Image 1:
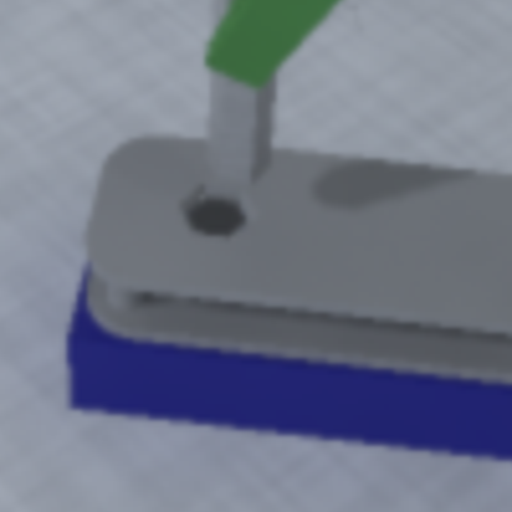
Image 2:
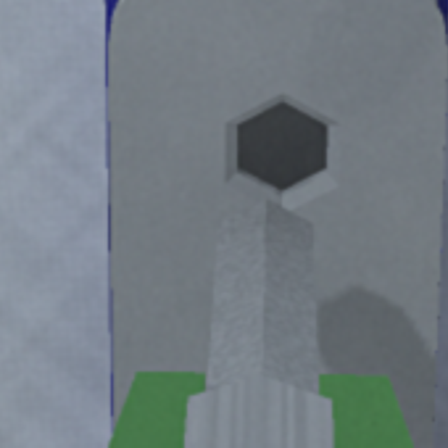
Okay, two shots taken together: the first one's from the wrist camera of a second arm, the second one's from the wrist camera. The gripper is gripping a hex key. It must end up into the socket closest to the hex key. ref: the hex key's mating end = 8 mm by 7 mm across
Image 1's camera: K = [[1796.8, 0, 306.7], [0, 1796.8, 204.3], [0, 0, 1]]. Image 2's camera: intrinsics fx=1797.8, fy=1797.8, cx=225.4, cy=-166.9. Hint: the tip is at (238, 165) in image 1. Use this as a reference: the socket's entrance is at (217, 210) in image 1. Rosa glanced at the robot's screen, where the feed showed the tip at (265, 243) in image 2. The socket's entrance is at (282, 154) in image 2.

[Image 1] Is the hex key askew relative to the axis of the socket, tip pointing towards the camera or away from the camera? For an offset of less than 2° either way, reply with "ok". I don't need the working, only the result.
ok
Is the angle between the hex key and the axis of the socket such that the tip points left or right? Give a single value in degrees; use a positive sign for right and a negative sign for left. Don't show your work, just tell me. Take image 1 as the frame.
-0.7
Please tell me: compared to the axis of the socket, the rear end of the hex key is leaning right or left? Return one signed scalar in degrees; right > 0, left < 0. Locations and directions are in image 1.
0.7
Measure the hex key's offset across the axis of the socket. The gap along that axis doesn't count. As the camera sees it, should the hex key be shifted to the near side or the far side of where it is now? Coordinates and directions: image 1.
the far side
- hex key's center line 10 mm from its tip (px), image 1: (241, 107)
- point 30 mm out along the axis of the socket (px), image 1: (223, 35)
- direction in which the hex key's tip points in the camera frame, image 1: [-0.07, 0.69, 0.72]
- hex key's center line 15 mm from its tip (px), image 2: (263, 356)
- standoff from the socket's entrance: 9.9 mm
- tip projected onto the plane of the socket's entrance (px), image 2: (266, 183)
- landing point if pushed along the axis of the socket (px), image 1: (235, 219)
